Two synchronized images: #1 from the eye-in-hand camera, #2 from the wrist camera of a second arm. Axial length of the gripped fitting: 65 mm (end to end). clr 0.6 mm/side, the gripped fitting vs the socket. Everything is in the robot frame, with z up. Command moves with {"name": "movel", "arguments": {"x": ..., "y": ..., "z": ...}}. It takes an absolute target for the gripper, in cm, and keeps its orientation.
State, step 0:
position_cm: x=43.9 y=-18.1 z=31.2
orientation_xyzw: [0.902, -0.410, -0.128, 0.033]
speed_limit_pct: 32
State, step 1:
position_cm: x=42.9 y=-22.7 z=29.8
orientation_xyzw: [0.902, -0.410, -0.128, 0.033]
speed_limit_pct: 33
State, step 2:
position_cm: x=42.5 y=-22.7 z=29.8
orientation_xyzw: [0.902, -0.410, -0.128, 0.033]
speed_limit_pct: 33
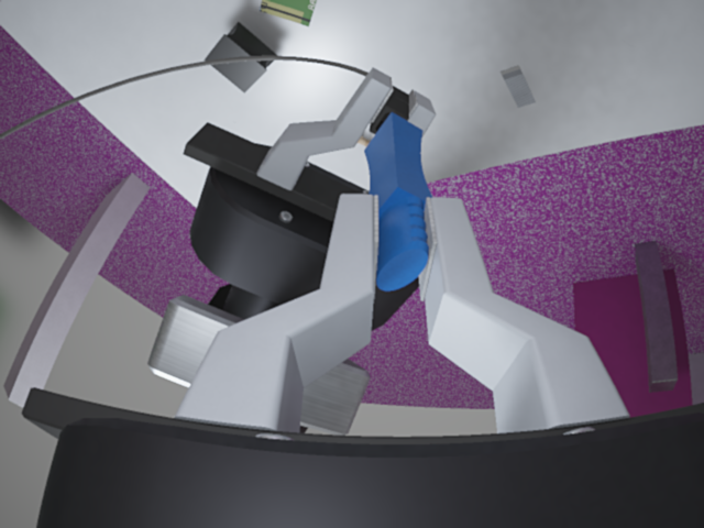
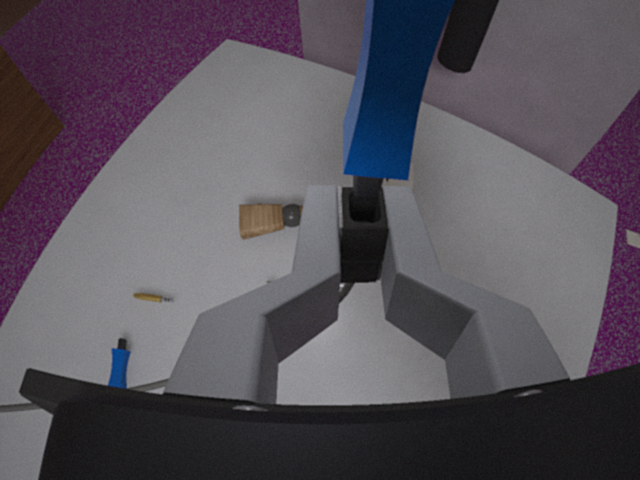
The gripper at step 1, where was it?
x=42.9 y=-22.7 z=29.8
